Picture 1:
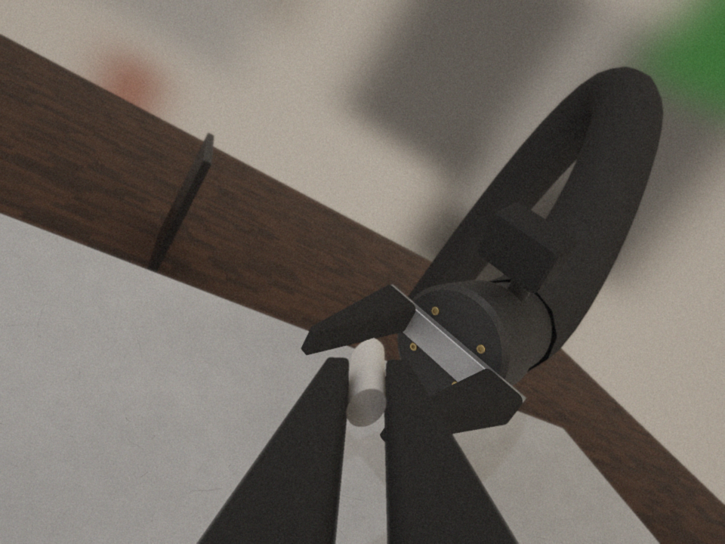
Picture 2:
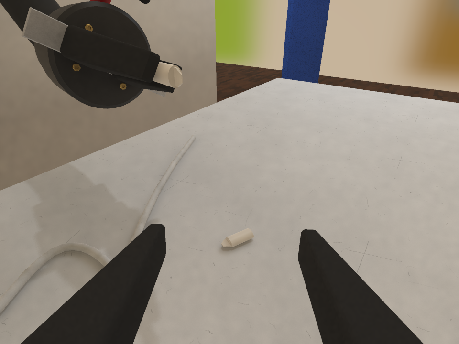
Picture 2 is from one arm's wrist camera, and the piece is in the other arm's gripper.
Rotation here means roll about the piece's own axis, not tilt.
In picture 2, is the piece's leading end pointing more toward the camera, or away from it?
toward
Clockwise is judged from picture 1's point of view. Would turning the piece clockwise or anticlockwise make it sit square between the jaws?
anticlockwise
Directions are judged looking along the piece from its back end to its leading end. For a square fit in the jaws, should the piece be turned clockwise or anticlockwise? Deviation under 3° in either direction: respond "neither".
anticlockwise
